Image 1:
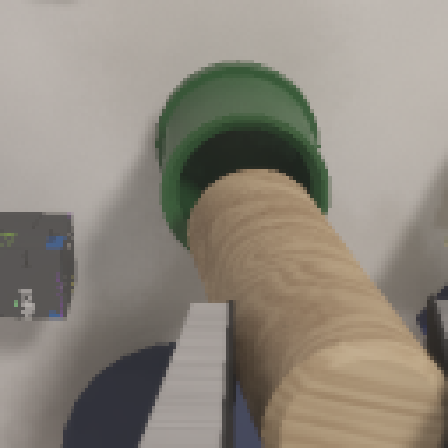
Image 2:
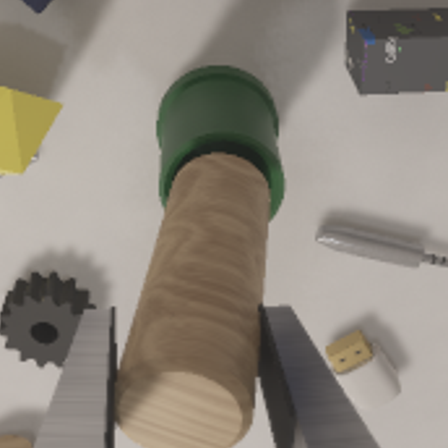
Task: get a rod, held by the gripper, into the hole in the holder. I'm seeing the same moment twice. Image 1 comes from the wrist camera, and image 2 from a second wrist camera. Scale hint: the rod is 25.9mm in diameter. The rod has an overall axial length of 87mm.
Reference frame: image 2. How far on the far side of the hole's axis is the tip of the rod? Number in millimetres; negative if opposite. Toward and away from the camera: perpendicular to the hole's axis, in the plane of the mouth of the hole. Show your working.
Image 2: leading end at [221, 193], hole at [222, 188]
Image 1: leading end at [252, 227], hole at [245, 194]
Let g be the gap along the axis, d the offset away from image 2's camera, and s the offset to the right in image 2
s ≈ -0.4 mm
In image 2 it looks 1.3 mm out along the axis: 0.47 g + 0.88 d = 1.3
In image 1 it looks 6.9 mm out along the axis: 0.3 g - 0.95 d - 0.05 s = 6.9
Solving: g = 10.3 mm, d = -4.0 mm
So: -4.0

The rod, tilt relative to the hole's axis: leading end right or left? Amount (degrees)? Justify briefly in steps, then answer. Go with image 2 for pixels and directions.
Leading end at [221, 193]
50 mm back along its center line: [201, 302]
If it were straight, that would be at [228, 303]
The difference has a component of 26.4 px left
At about 4.74 px/mm, that's 26.4 / 4.74 = 5.6 mm
Its rear end leans asin(5.6 / 50) = 6° that way, so its leading end points right
So: Right, 6°
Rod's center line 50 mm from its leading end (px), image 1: [304, 325]
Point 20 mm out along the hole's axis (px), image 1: [250, 225]
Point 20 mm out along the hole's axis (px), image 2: [224, 225]
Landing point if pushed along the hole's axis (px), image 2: [219, 176]
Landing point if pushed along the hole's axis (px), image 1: [249, 212]
